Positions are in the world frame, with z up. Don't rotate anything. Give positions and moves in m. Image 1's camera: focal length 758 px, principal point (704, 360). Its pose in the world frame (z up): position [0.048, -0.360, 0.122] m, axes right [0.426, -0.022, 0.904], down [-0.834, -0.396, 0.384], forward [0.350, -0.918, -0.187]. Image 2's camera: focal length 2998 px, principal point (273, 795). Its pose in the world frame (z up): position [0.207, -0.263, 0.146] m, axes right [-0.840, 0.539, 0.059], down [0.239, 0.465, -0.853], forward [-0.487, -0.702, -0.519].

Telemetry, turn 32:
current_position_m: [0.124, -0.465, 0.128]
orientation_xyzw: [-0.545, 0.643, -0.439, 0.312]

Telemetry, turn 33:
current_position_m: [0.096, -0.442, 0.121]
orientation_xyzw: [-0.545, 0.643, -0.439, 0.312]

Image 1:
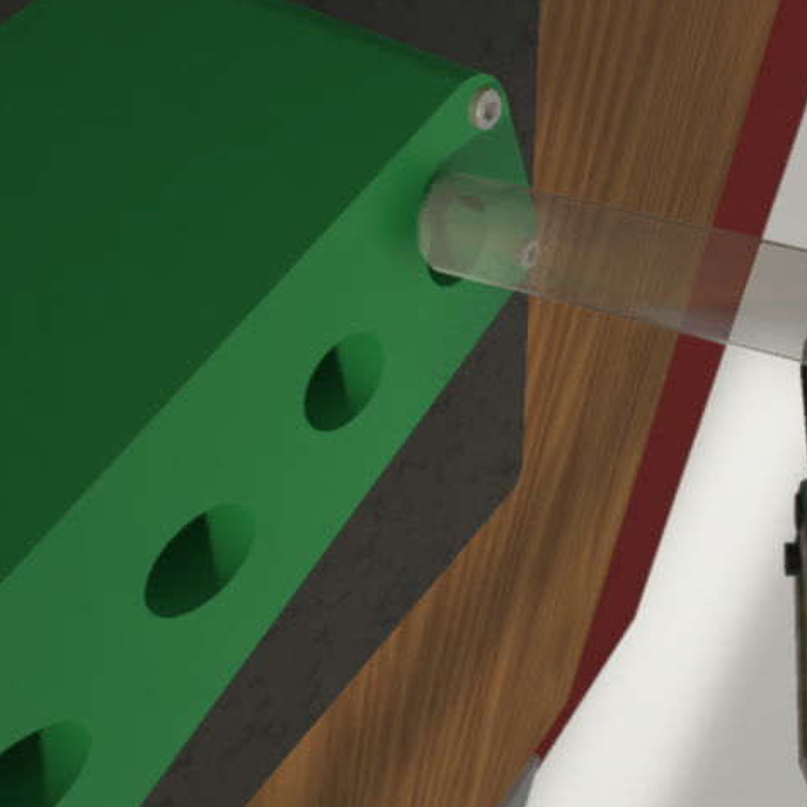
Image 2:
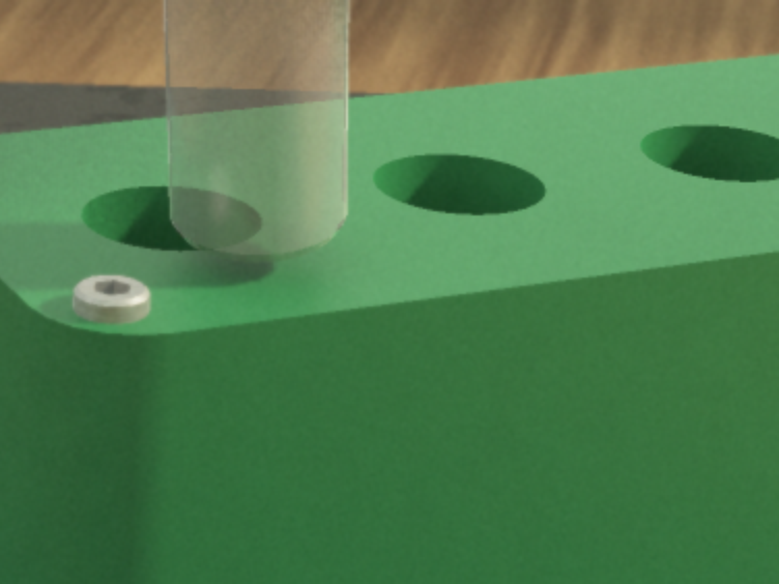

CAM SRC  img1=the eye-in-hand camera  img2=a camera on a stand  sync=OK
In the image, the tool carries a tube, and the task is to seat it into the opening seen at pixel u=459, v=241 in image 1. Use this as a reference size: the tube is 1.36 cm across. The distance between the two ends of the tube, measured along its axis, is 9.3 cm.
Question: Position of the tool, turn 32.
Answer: [0.124, -0.465, 0.128]

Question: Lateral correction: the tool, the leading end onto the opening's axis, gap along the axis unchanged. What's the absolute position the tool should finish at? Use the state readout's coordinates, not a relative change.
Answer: [0.098, -0.452, 0.121]

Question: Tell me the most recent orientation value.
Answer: [-0.545, 0.643, -0.439, 0.312]
